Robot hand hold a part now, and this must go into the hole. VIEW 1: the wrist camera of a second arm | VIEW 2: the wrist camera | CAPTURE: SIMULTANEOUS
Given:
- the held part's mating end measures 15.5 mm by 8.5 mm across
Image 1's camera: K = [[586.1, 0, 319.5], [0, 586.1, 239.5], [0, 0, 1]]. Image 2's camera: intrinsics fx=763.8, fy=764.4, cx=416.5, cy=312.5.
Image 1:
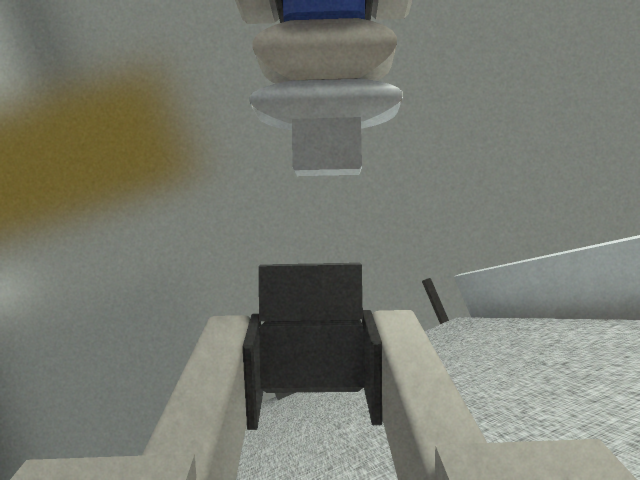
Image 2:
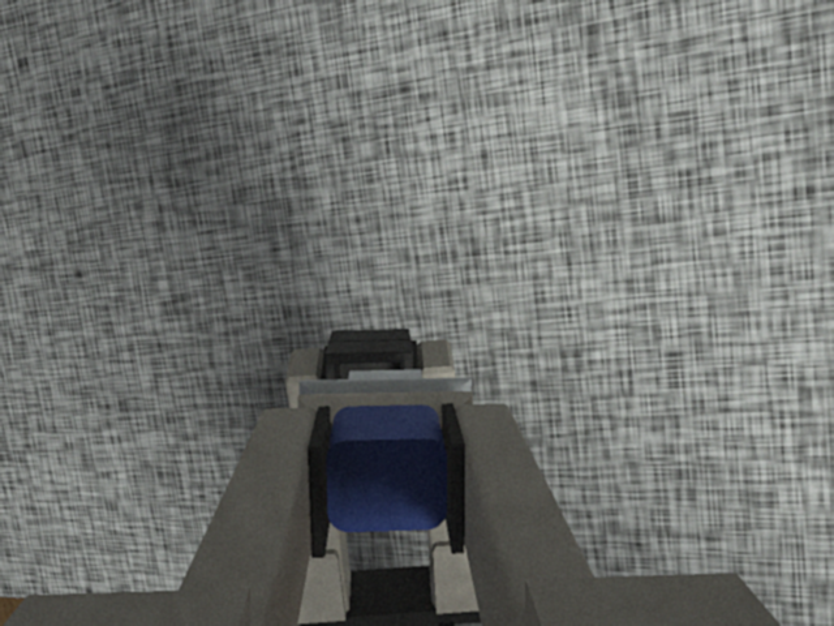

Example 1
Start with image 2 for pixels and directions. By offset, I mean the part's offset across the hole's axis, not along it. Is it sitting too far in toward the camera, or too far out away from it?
Too far in toward the camera
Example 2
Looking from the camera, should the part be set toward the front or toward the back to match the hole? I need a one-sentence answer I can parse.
It should be set toward the back.
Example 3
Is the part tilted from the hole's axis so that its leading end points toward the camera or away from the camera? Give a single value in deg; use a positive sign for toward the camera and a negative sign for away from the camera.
0.0
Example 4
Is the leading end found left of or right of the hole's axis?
right
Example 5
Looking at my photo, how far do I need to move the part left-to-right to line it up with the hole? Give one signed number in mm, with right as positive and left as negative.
-3.7 mm
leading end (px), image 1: (327, 172)
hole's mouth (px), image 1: (311, 264)
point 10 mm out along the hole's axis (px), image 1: (310, 218)
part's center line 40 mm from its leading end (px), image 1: (324, 3)
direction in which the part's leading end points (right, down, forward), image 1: [0.02, 1.00, -0.06]
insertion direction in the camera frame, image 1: [0.02, 1.00, -0.06]
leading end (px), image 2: (385, 388)
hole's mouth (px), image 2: (369, 380)
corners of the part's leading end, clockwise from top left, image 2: (351, 371), (419, 369), (419, 404), (352, 406)
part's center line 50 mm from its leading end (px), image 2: (387, 483)
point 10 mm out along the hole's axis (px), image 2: (369, 393)
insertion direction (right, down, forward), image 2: [-0.04, -0.20, 0.98]
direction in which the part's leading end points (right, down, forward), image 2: [-0.04, -0.20, 0.98]
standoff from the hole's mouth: 21.1 mm
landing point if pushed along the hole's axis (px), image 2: (385, 362)
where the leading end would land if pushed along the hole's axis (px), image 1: (329, 264)
